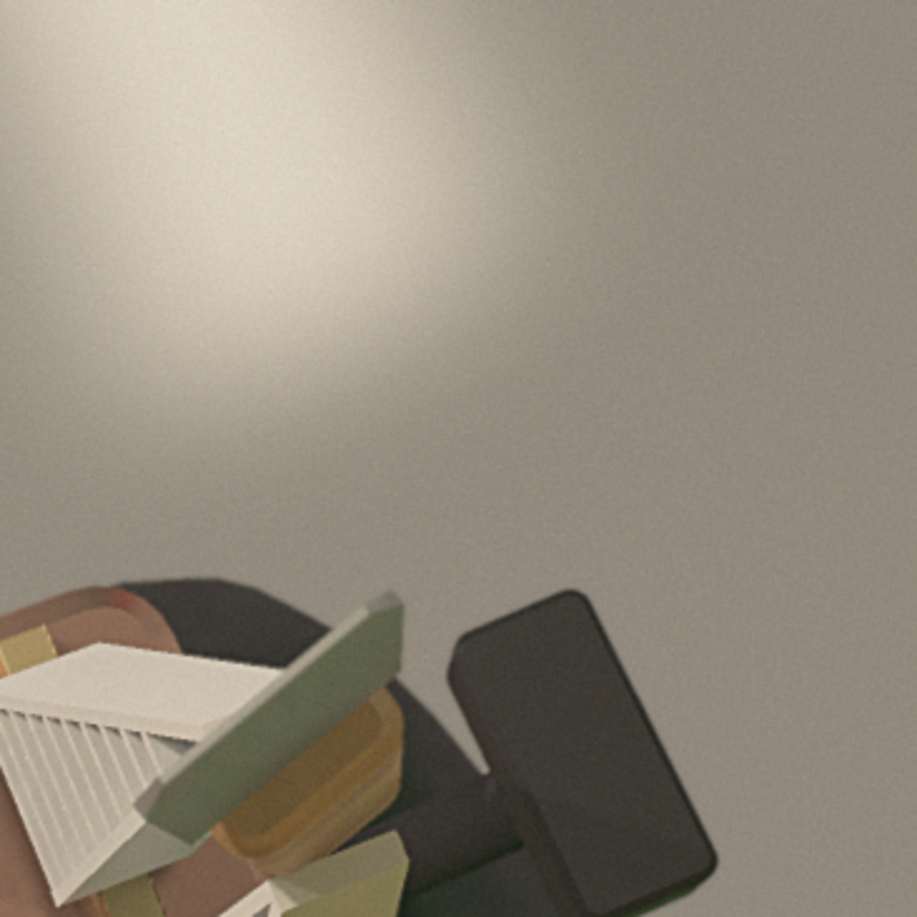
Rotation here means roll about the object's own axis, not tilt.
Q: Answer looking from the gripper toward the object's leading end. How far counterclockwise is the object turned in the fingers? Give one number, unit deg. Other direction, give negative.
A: -16
